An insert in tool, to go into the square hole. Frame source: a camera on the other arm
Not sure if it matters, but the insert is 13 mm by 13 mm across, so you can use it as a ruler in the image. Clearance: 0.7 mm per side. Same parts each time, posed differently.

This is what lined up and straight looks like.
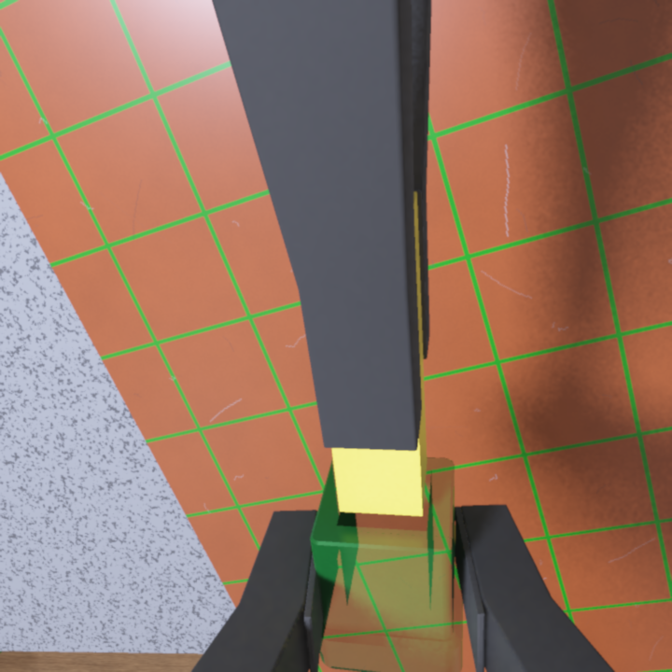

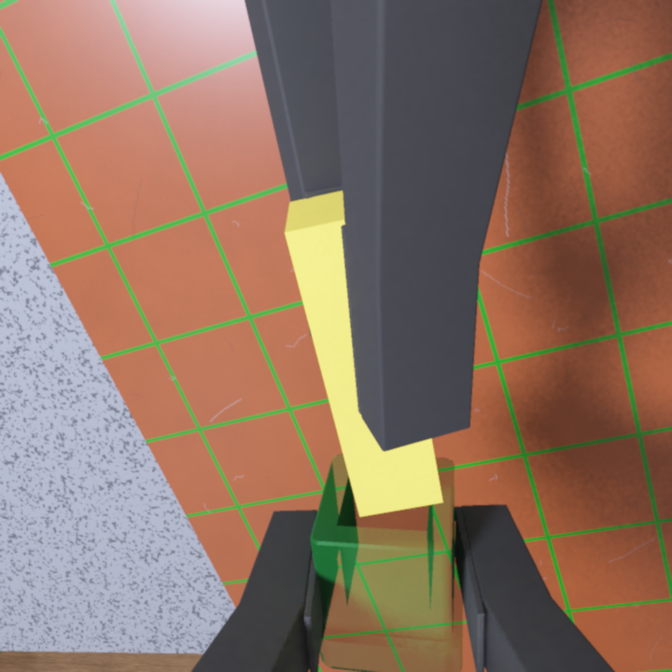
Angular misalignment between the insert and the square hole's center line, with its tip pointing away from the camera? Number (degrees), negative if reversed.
0
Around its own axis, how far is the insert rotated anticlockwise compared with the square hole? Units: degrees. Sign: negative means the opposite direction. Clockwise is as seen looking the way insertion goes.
11
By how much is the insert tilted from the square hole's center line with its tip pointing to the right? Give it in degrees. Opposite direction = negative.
7
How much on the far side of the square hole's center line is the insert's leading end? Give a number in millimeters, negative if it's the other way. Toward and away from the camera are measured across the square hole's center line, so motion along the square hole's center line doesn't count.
-0.5
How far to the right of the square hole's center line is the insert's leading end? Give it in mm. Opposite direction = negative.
2.0

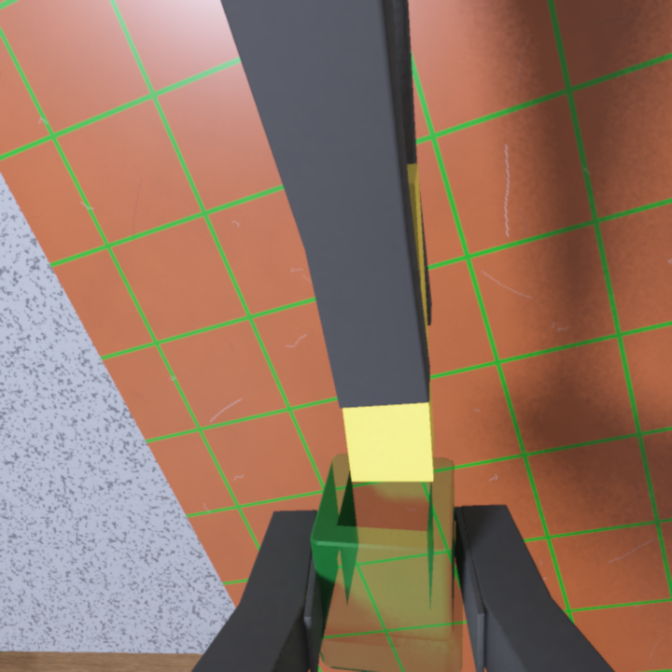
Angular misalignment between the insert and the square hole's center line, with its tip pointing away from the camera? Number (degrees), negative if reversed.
-3
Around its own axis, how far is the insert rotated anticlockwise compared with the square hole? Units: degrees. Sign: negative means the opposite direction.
2
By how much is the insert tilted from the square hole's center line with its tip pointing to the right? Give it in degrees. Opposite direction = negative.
1
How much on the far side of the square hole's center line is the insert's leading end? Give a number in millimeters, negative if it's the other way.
4.3
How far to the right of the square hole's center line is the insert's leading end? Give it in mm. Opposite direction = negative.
1.9

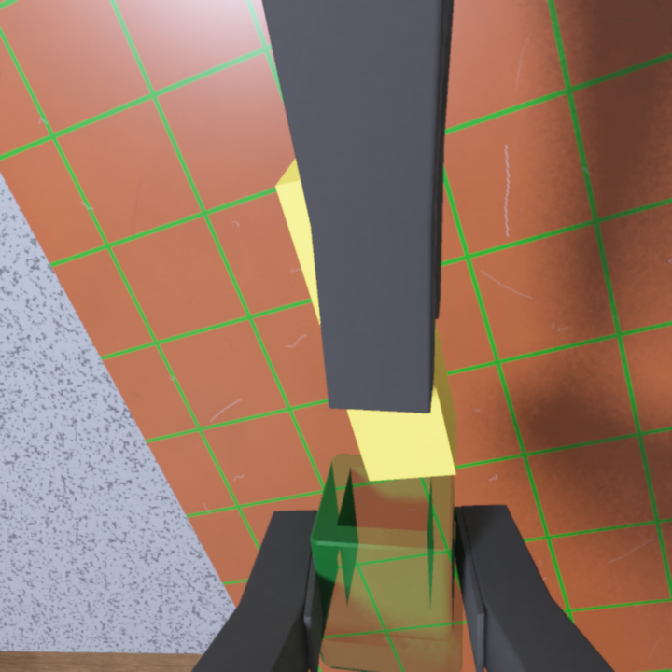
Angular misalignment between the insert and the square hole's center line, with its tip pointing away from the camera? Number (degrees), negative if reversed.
2
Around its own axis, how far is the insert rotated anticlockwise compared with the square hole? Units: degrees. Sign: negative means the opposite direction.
0
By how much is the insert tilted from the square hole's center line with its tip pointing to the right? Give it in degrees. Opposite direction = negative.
9
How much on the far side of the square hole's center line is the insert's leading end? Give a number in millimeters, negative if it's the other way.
-0.8
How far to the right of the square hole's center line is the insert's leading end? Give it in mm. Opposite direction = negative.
5.1

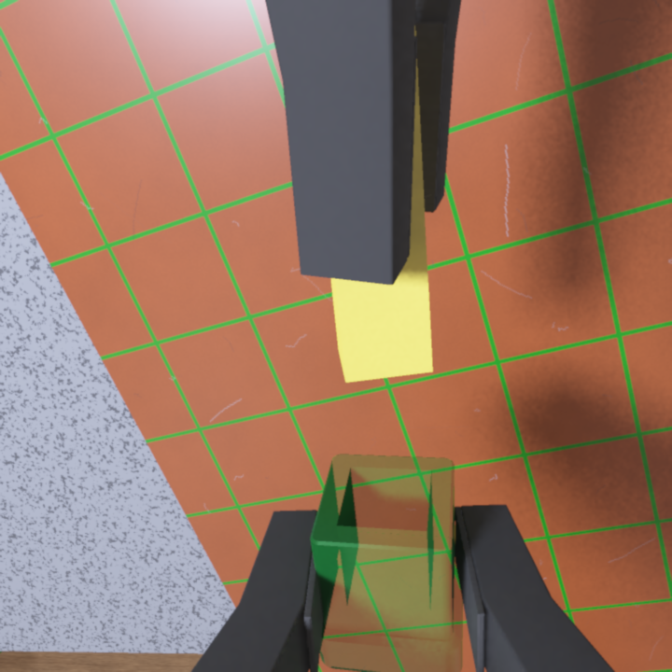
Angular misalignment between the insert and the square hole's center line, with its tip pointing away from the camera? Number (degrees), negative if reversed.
-7
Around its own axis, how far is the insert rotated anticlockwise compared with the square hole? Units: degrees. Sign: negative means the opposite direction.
15
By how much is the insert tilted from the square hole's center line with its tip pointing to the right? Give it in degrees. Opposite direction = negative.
0
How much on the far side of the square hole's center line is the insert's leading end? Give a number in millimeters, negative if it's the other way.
5.7
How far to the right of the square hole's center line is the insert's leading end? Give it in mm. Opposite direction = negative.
1.1
